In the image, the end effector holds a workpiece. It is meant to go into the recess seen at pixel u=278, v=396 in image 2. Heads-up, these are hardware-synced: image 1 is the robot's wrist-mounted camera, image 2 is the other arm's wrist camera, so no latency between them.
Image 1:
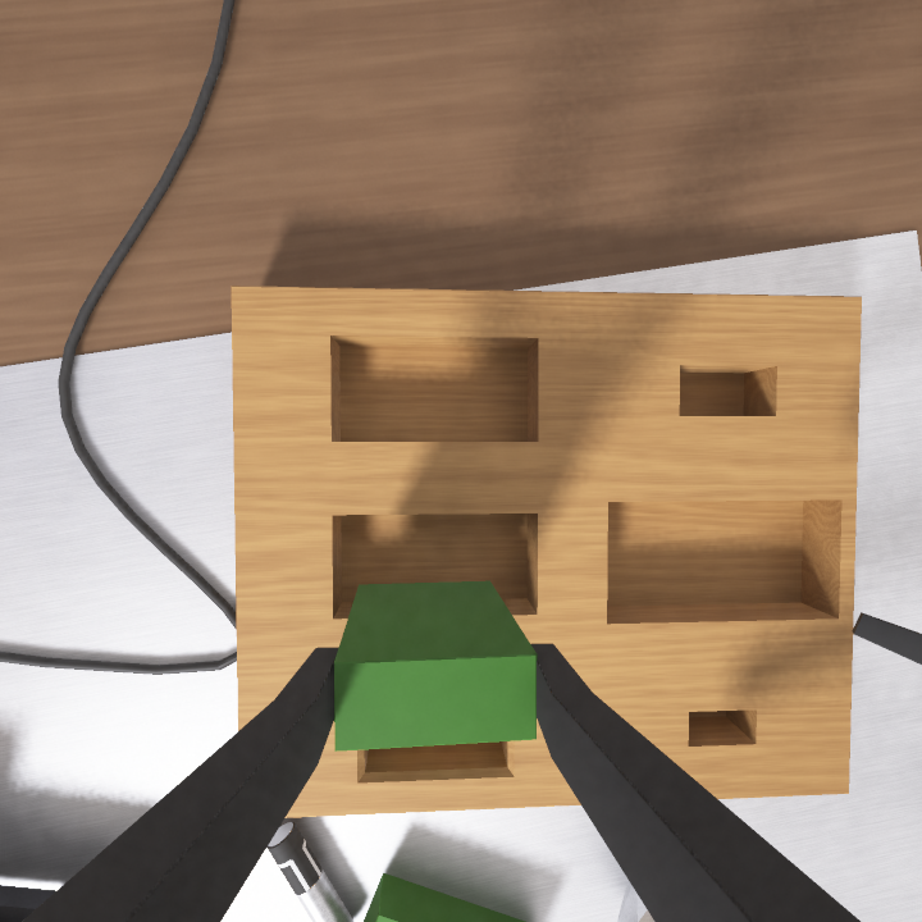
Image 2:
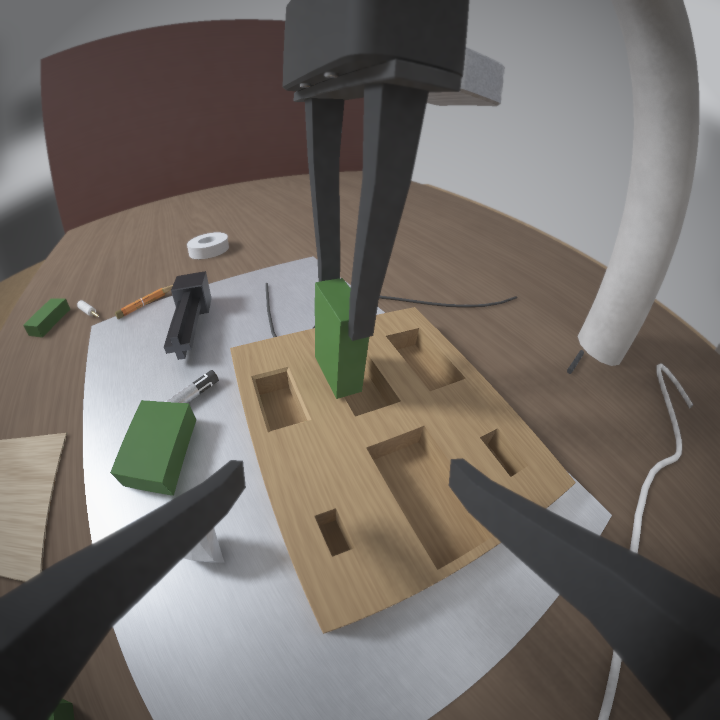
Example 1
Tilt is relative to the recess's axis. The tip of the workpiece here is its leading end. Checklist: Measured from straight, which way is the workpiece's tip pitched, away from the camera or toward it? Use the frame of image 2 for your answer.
The tip is pitched 2° away from the camera.

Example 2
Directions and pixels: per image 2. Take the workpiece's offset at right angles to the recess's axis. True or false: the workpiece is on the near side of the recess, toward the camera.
False

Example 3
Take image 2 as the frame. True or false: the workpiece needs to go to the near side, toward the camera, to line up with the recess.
True

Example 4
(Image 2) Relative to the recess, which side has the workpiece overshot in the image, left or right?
Right
